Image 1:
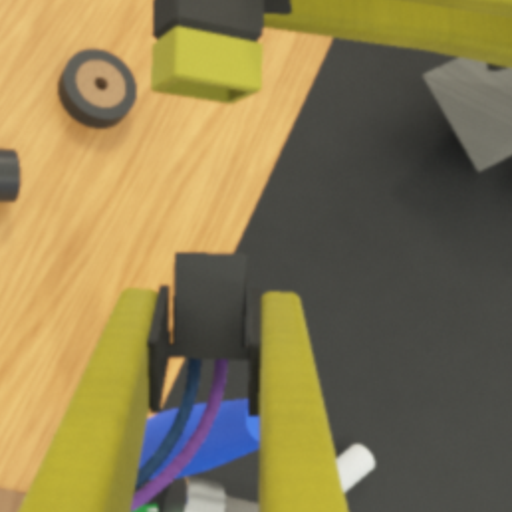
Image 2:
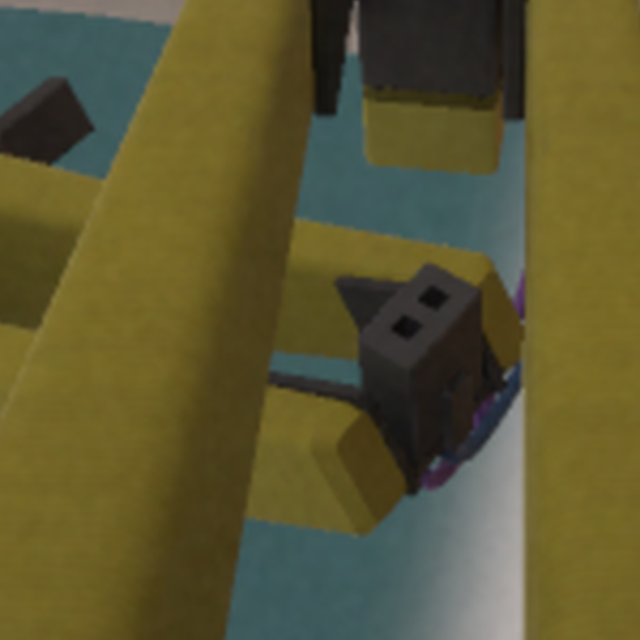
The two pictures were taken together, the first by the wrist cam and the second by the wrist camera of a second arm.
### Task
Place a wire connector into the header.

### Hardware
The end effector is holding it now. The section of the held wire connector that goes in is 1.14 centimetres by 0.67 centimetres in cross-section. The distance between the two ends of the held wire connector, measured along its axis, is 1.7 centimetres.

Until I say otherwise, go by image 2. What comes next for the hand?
Roll the wire connector 28° clockwise, as seen from its back end. Shift the wire connector 2.8 mm to the right. Then slide it straight in.
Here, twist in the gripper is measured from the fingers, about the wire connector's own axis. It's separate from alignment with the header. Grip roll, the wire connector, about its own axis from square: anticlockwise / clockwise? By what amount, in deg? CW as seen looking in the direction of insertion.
0°
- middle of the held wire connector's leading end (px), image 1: (211, 254)
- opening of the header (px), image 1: (205, 91)
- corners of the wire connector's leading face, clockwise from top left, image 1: (174, 251), (247, 253), (247, 256), (177, 254)
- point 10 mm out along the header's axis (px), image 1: (203, 152)
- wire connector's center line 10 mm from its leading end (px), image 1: (209, 316)
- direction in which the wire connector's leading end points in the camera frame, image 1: [0.03, -1.00, 0.02]
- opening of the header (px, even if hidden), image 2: (444, 106)
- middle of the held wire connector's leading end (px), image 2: (420, 312)
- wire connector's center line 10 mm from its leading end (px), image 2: (423, 379)
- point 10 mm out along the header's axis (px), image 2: (446, 188)
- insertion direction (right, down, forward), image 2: [0.00, -0.77, -0.64]
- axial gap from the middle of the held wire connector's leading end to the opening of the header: 26.6 mm
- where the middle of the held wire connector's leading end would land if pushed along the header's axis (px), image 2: (411, 108)
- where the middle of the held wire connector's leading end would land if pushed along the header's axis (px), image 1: (216, 88)
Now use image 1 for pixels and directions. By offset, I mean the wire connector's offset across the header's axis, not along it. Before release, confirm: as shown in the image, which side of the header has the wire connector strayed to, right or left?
Right
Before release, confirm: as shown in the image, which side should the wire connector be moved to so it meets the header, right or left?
Left
